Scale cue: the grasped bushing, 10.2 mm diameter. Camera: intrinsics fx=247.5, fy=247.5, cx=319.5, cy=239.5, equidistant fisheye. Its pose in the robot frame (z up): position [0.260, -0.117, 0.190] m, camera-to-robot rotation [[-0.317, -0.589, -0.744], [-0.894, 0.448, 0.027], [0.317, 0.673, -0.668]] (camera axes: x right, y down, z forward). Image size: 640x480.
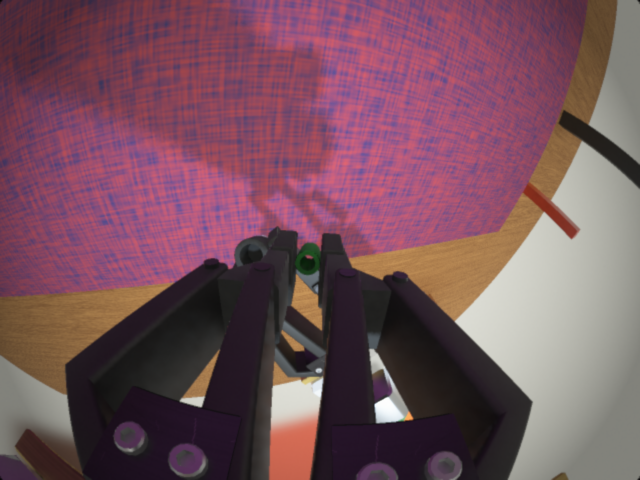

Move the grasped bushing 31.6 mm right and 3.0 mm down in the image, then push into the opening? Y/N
No. That move goes the wrong way. Move the grasped bushing 31.6 mm left and 3.0 mm down in the image. Then push it straight in.
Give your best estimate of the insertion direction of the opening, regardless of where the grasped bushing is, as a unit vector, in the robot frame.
[-0.68, 0.00, -0.73]
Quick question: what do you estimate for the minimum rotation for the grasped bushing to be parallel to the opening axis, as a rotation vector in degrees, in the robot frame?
[1, 1, -1]
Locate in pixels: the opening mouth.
(251, 256)
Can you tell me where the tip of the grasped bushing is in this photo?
(310, 252)
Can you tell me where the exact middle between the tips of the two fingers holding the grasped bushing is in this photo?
(308, 258)
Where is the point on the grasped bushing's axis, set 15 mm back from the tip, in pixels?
(308, 258)
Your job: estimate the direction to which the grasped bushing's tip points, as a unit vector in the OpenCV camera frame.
[0.00, -0.12, 0.99]
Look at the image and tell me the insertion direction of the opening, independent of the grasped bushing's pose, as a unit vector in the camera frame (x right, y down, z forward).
[-0.02, -0.09, 1.00]
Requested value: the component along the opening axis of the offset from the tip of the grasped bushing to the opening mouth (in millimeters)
4.9
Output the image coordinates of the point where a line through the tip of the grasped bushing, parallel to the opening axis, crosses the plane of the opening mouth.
(310, 251)
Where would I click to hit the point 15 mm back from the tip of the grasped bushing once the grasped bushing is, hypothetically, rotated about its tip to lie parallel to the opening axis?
(309, 257)
